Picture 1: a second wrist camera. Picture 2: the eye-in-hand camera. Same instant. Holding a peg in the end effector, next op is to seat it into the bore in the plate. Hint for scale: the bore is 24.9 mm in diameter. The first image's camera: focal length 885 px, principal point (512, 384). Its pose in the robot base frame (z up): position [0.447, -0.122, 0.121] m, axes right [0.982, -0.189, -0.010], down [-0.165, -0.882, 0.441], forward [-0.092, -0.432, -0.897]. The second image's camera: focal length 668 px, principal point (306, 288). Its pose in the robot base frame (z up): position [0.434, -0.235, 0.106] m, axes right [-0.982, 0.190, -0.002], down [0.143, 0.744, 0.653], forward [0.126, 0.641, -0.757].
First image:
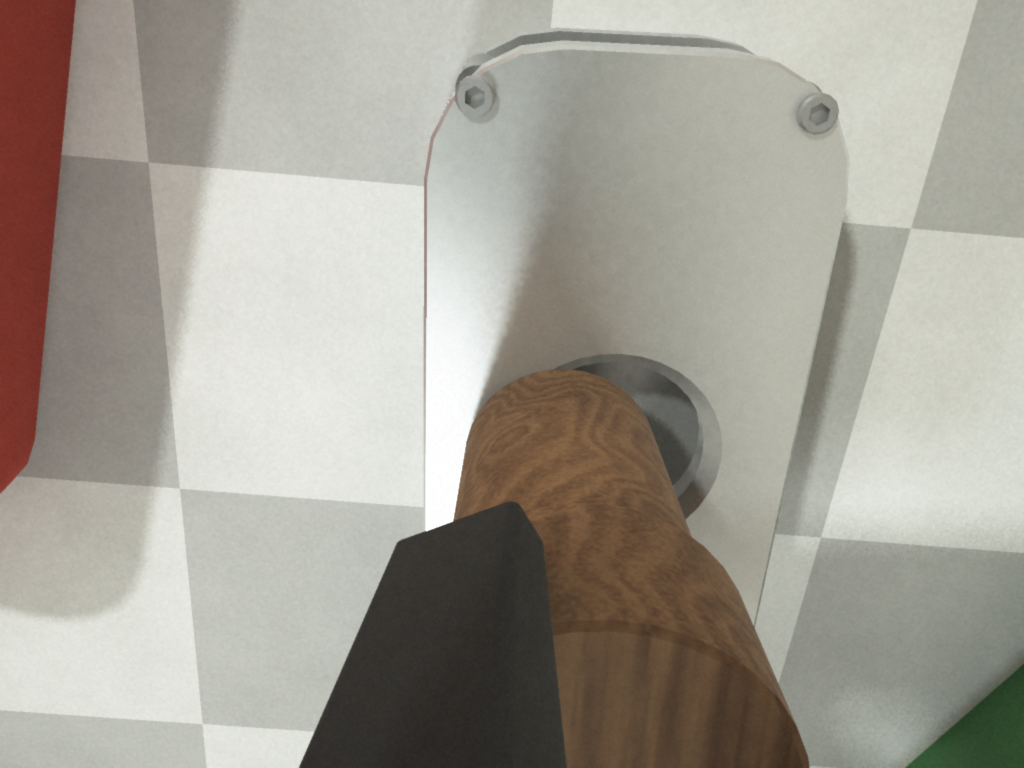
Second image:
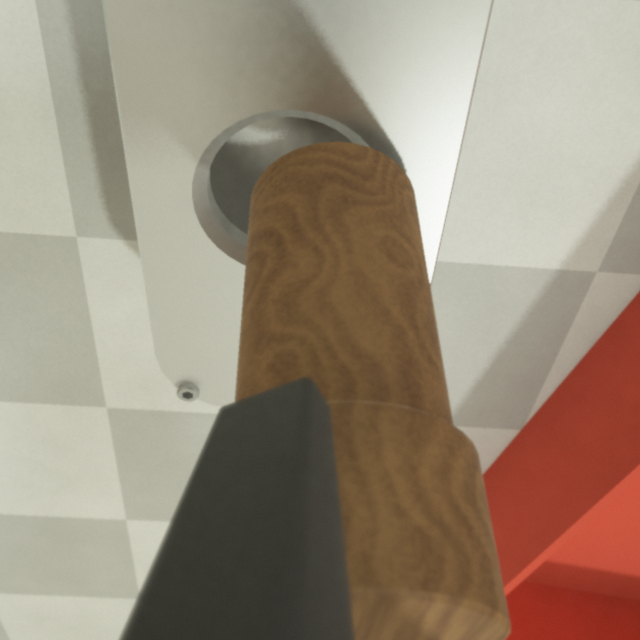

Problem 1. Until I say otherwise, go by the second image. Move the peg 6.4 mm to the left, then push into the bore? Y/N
No. Swing the peg's tail end 8 degrees nearer to the camera, pivoting on its tip. Then make that move, and push it straight in.
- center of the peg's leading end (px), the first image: (560, 460)
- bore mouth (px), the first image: (609, 456)
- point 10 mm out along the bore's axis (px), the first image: (616, 499)
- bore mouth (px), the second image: (289, 200)
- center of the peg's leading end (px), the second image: (332, 209)
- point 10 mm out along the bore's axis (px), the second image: (287, 240)
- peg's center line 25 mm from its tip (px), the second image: (338, 348)
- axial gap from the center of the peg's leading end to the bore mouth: 1.8 mm
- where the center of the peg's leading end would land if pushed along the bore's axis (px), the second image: (332, 202)
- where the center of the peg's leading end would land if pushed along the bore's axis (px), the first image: (559, 453)
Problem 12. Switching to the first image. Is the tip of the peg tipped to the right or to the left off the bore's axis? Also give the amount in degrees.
left, 1 degree
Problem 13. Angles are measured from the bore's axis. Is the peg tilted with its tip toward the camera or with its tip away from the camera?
It's tilted 8° with its tip away from the camera.
